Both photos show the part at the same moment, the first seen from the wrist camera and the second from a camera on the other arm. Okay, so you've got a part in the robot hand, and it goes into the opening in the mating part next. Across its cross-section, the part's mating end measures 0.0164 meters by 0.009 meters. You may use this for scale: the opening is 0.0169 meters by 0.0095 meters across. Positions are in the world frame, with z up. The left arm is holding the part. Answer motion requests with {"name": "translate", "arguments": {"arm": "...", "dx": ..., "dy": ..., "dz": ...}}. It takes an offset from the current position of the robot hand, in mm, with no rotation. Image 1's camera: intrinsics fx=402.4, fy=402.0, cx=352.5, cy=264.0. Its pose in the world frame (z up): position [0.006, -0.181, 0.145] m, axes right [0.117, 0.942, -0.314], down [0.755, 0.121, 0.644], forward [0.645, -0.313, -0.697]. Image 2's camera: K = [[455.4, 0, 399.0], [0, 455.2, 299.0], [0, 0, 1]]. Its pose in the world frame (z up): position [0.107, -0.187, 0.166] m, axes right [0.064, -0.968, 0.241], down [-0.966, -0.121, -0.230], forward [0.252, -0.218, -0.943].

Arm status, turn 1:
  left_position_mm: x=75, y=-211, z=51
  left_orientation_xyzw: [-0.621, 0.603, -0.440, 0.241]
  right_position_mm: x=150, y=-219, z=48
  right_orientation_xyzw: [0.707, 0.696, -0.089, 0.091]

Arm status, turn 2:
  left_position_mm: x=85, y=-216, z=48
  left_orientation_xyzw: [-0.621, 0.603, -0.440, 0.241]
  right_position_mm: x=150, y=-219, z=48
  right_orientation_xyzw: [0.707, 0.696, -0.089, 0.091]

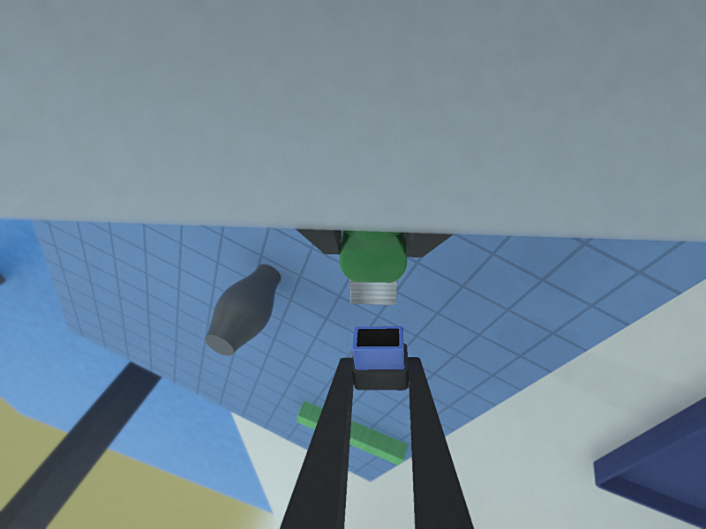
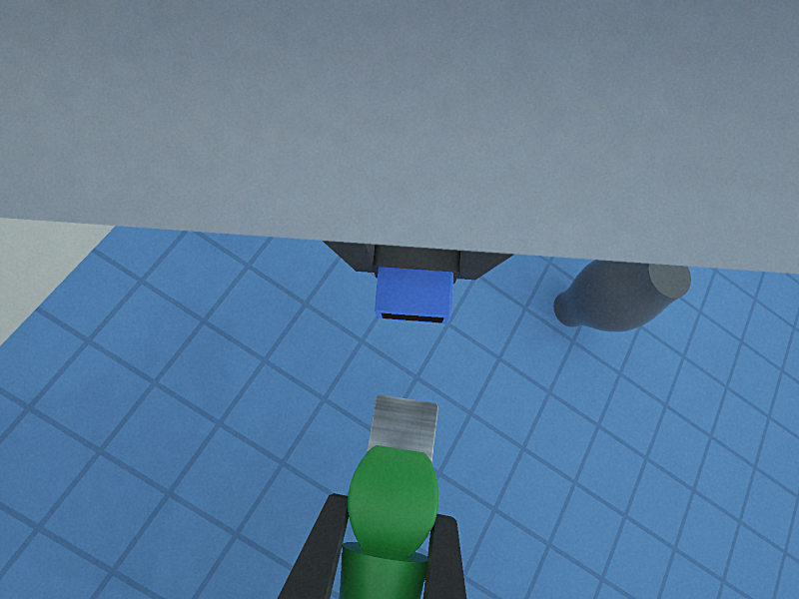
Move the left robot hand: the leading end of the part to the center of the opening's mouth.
{"name": "translate", "arguments": {"arm": "left", "dx": 22, "dy": 0, "dz": 2}}
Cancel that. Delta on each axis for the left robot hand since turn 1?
x=10, y=-5, z=-3
